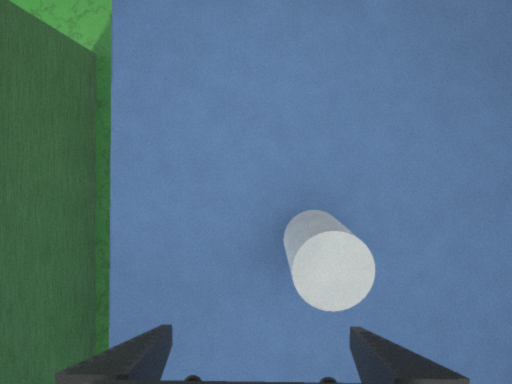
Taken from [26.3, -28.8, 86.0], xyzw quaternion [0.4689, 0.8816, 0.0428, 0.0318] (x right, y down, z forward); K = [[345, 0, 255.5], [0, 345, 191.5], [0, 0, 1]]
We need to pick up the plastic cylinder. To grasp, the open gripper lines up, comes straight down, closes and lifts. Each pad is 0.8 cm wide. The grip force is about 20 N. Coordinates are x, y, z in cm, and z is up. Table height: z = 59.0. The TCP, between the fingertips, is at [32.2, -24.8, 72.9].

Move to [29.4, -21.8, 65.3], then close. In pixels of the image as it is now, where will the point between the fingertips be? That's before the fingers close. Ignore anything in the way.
[327, 261]

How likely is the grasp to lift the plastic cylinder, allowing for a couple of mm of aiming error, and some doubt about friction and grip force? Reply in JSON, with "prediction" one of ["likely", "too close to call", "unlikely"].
{"prediction": "likely"}
